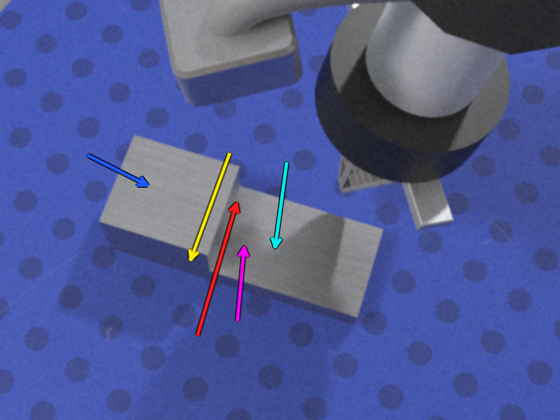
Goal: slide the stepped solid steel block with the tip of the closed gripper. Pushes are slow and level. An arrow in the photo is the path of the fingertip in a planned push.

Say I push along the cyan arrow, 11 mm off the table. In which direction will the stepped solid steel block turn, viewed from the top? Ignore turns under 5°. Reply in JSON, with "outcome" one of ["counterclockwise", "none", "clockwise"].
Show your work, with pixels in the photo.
The push goes from (286, 163) to (275, 246).
In the photo, it goes mostly down.
The center of mass is at (216, 224).
The push's line passes right of the center of mass.
Pushing down, right of the center of mass, turns it clockwise.
Answer: {"outcome": "clockwise"}
